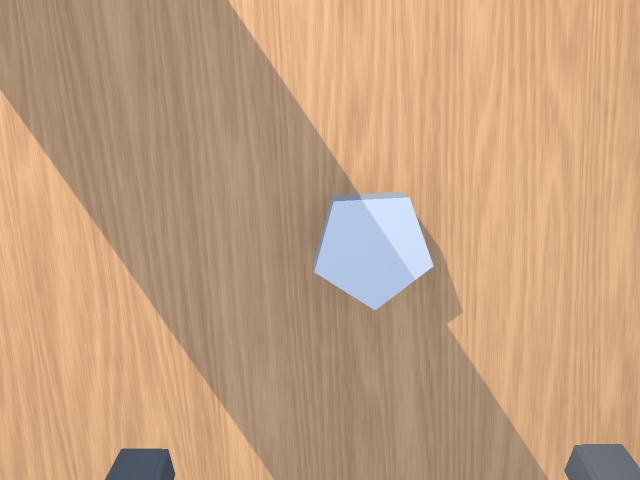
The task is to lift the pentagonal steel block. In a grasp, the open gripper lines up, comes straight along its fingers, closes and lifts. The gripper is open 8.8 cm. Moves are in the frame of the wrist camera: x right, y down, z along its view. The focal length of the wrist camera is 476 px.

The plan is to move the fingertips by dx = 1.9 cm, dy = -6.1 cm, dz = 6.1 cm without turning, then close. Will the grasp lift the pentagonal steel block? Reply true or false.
true

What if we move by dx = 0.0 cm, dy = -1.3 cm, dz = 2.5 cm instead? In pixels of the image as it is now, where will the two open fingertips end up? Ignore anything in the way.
(200, 372) and (521, 368)
